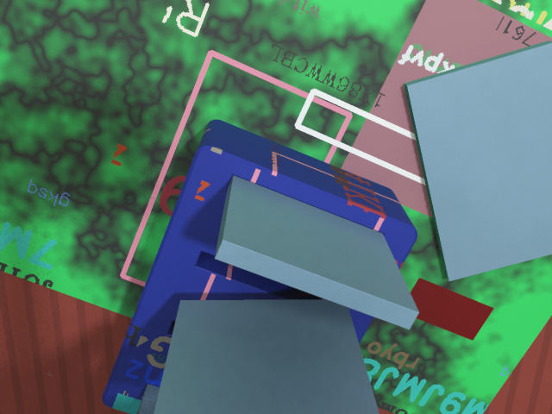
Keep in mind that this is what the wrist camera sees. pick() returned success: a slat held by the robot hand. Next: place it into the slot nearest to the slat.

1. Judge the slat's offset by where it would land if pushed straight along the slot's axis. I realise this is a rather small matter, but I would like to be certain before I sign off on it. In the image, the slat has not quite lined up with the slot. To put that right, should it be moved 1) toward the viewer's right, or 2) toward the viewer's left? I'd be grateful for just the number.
1
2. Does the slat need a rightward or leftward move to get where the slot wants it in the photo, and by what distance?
Rightward, 3 mm
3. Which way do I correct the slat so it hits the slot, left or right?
right
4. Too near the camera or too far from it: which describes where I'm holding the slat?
Too far from it.
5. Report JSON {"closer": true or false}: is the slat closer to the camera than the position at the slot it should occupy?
{"closer": false}
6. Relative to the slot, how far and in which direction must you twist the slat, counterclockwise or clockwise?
Twist it 22° clockwise.
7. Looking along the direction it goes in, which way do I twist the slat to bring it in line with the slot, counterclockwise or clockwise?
Twist it 22° clockwise.
